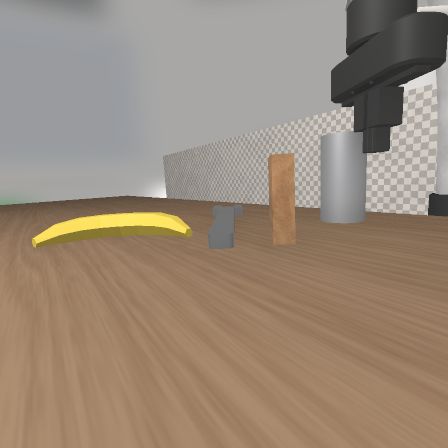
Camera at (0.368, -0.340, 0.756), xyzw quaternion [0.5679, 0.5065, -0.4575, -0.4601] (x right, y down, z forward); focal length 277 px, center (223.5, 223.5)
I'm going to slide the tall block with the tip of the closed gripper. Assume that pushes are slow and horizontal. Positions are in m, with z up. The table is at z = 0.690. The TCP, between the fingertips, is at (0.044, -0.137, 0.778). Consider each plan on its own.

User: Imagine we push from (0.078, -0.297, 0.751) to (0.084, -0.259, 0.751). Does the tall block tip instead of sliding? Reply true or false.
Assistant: true

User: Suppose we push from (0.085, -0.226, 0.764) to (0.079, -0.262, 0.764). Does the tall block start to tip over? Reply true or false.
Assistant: true

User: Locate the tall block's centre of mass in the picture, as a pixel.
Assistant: (280, 198)

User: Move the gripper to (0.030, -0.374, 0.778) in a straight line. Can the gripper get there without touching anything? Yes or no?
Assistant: Yes
